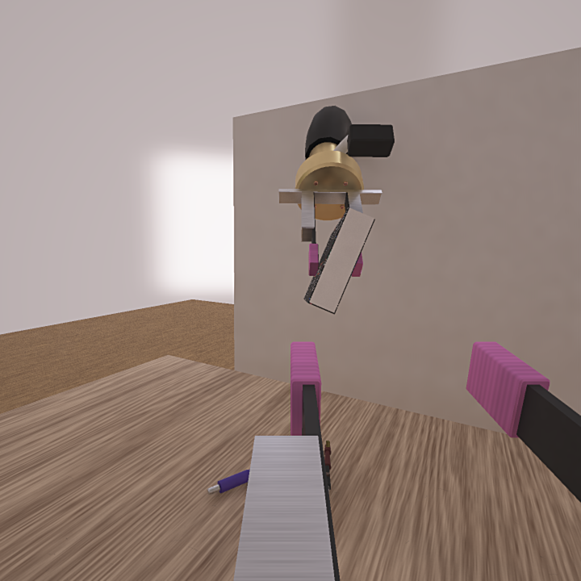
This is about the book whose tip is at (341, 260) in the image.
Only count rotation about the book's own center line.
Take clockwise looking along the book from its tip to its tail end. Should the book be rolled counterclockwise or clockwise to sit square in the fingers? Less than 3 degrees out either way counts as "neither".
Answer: counterclockwise

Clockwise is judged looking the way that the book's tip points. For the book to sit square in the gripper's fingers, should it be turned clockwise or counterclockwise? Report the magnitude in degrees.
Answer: clockwise, 22.0 degrees

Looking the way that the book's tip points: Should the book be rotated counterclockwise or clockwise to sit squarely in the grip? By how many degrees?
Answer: clockwise, 22.0 degrees
